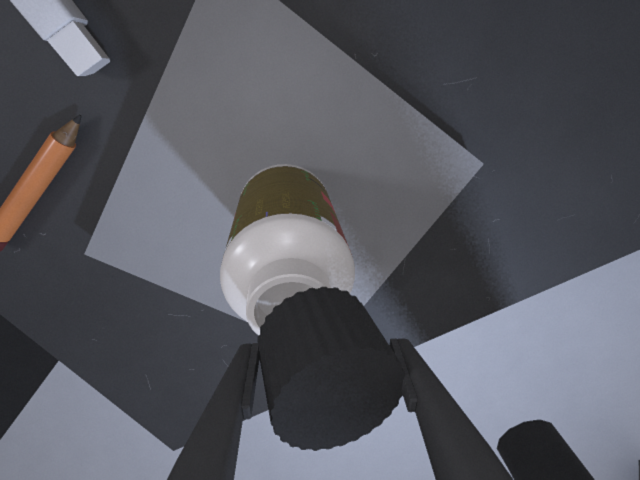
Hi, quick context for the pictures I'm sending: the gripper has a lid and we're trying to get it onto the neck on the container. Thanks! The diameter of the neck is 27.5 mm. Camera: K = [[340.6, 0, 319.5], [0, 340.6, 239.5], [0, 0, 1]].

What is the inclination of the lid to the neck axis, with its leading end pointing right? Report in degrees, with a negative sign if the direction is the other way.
-10

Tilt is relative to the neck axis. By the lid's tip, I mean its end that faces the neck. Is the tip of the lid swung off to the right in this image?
No.

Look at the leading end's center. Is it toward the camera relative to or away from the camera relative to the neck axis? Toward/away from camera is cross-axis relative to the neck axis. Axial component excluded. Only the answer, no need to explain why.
Away

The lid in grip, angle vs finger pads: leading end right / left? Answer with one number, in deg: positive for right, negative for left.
-13

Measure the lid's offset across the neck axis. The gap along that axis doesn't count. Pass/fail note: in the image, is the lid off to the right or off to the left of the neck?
Off to the right

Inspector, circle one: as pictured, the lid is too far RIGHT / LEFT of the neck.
Right

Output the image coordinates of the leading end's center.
[314, 334]

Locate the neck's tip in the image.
[290, 312]

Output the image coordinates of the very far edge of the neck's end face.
[294, 344]

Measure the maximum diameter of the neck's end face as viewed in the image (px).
86 px

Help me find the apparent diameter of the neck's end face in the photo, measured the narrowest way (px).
68 px

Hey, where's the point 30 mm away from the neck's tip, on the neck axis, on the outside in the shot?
[295, 395]

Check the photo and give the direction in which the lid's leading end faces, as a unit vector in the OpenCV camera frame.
[-0.28, -0.43, 0.86]

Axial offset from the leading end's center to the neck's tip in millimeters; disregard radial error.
8 mm

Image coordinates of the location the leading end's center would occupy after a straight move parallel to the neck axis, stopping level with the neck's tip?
[311, 315]

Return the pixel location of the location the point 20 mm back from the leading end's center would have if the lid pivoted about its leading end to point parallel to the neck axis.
[322, 392]
